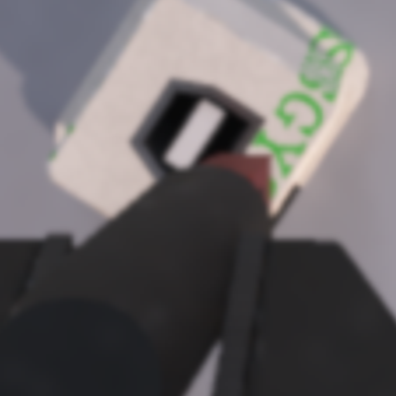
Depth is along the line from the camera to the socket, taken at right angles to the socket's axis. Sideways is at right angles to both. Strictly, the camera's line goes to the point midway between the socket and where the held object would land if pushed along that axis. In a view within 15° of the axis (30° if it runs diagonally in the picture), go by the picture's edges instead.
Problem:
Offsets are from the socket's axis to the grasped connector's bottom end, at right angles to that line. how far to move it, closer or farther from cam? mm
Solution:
closer, 0.8 mm

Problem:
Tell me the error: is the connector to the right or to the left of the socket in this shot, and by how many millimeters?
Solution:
To the right, 5.3 millimeters

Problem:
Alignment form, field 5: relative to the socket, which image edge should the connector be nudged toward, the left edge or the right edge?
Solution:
Left edge

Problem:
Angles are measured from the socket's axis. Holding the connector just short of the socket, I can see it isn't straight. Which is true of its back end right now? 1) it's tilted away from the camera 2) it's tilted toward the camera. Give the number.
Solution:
2

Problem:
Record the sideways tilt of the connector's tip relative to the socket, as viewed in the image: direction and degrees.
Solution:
Right, 5°

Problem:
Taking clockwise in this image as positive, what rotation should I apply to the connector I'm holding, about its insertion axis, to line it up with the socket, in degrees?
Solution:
+33°
